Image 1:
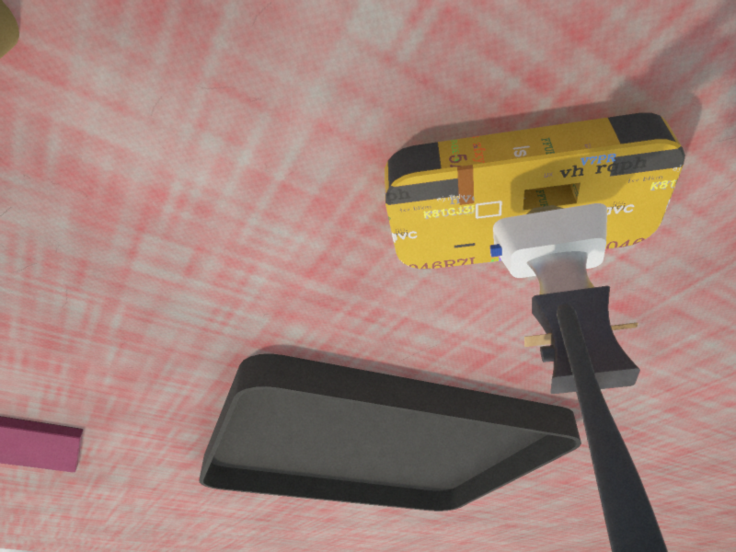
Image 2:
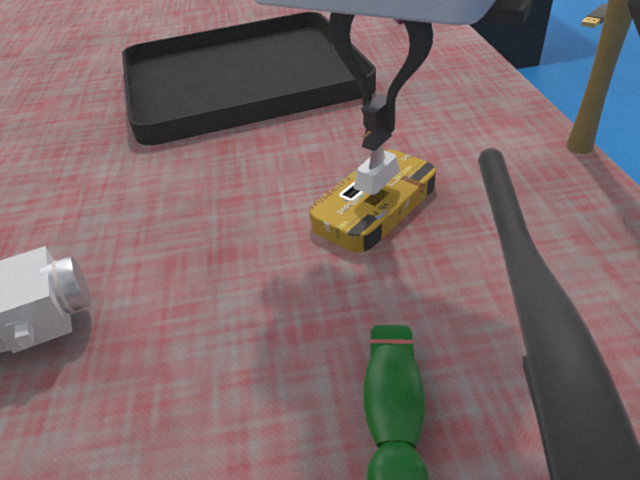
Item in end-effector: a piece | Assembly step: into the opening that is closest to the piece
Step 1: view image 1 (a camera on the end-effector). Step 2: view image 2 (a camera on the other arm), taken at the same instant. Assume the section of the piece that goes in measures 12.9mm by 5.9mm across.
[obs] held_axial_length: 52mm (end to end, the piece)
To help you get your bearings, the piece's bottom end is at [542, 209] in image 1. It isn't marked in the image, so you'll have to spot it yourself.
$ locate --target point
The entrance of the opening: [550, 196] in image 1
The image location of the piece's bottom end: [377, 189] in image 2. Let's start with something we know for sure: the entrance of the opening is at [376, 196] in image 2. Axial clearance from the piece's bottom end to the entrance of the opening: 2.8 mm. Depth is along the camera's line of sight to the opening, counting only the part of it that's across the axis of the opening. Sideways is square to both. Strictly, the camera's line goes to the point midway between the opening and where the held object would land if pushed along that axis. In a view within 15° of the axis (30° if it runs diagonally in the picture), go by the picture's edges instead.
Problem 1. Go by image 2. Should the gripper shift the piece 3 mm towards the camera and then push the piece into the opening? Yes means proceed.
No. Roll the piece 3° clockwise, as seen from its back end. Then make that move, and push it straight in.
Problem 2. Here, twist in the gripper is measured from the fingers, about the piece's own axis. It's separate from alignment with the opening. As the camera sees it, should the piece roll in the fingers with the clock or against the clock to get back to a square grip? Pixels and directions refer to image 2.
against the clock
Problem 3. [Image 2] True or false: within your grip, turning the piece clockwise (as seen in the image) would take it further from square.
True
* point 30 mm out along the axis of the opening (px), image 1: [578, 283]
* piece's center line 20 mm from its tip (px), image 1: [559, 265]
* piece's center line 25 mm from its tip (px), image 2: [377, 150]
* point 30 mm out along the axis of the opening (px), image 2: [376, 150]
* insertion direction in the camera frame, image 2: [0.08, 0.74, 0.67]
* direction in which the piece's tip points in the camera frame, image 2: [0.08, 0.74, 0.67]
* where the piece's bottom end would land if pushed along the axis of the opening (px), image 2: [377, 193]
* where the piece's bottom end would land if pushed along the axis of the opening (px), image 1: [540, 202]
